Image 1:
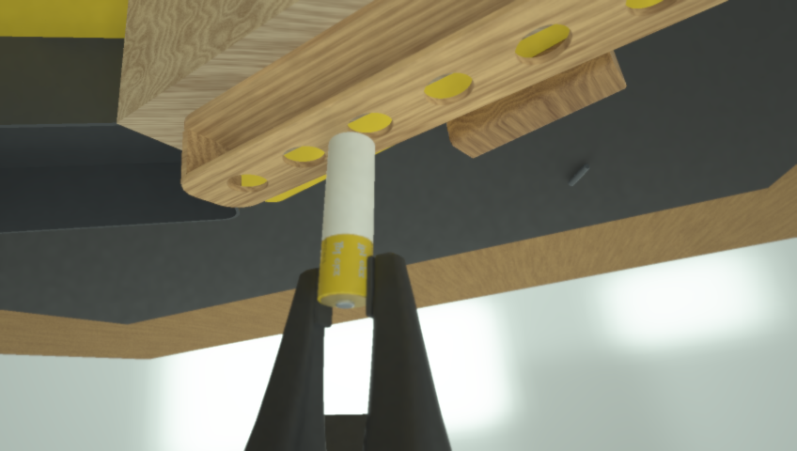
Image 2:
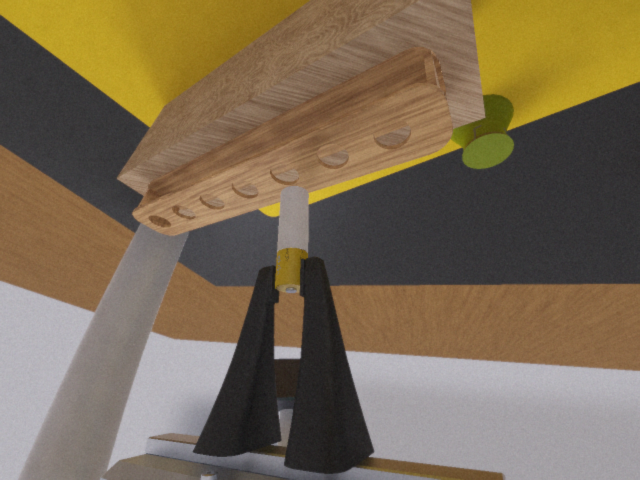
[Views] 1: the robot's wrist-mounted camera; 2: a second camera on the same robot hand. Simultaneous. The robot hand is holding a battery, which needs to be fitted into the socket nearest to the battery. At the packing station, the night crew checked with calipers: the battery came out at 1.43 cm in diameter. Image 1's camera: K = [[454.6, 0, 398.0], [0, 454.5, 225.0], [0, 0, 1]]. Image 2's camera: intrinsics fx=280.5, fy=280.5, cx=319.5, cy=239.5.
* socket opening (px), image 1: [370, 126]
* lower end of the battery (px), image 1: [352, 145]
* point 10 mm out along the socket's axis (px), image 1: [373, 153]
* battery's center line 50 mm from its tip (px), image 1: [345, 301]
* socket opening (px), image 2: [284, 175]
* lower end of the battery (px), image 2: [294, 193]
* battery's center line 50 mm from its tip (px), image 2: [291, 288]
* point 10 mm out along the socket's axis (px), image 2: [280, 189]
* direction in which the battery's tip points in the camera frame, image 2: [-0.01, -0.90, 0.43]
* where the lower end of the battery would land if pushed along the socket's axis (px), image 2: [297, 181]
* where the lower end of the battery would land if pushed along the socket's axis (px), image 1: [349, 121]
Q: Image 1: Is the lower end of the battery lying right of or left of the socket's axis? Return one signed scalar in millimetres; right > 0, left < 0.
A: -7
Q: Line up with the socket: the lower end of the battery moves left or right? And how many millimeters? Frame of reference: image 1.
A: right, 7 mm
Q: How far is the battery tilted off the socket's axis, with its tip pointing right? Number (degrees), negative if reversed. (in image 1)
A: 7
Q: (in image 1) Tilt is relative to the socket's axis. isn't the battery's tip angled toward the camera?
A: no
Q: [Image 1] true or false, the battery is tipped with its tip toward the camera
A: false
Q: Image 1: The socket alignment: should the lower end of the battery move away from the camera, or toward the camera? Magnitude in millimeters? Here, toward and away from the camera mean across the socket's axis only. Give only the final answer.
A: away, 4 mm
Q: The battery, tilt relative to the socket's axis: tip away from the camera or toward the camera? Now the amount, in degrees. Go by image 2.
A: toward, 3°
